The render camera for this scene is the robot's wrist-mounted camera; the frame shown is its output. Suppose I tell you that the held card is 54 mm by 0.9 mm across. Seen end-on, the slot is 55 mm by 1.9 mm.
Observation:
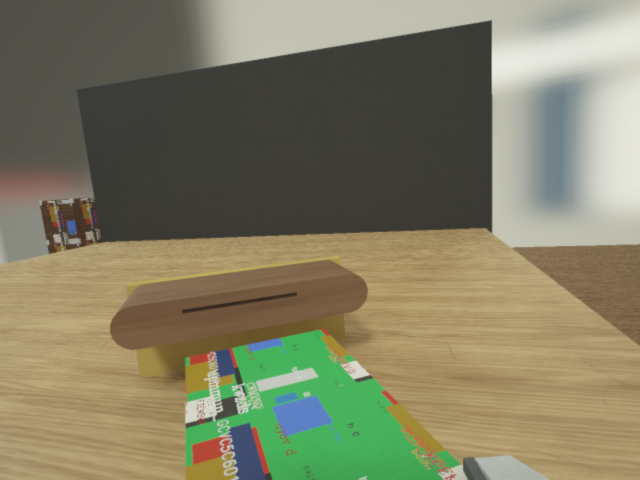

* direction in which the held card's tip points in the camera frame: [-0.34, -0.12, 0.93]
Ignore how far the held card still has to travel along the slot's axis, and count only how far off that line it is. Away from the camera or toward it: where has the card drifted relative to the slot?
Away from it
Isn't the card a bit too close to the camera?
No
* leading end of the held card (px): [258, 343]
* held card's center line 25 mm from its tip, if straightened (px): [268, 373]
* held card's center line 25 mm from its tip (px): [272, 372]
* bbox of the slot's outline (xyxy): [183, 292, 296, 313]
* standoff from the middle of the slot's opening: 0.040 m
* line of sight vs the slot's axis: 17.2°
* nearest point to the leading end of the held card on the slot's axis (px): [251, 332]
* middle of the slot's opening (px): [242, 302]
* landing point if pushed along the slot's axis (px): [248, 311]
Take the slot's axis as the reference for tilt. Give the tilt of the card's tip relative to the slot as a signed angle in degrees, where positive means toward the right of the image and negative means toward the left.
-3.0°
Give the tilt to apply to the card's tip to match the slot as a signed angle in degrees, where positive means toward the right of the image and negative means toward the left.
+3.0°
